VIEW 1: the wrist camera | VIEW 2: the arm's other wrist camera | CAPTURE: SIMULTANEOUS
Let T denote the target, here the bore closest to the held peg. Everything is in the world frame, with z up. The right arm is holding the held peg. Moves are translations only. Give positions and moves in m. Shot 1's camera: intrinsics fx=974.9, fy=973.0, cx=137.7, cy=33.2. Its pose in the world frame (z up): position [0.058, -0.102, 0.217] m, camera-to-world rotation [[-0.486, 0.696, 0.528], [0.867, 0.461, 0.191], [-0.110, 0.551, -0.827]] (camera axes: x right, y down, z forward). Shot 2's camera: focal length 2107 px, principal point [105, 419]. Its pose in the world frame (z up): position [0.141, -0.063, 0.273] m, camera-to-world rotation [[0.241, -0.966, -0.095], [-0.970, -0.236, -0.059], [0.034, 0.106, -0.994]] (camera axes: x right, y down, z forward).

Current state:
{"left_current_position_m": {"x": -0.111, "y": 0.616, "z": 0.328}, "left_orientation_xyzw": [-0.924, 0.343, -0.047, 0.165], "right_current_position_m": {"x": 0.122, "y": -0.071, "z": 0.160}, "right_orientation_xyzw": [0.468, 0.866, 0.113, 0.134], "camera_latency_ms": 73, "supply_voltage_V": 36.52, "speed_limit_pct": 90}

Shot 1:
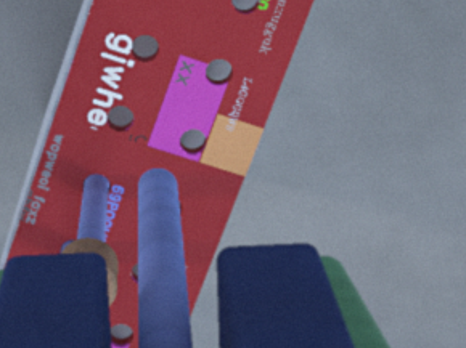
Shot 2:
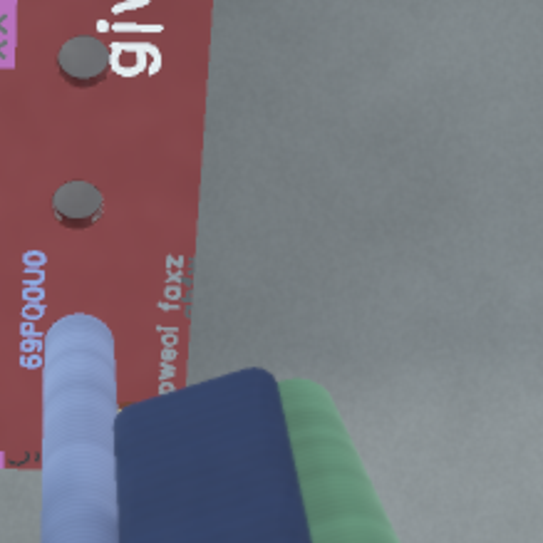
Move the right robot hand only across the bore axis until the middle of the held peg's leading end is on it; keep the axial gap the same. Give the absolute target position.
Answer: {"x": 0.123, "y": -0.072, "z": 0.160}
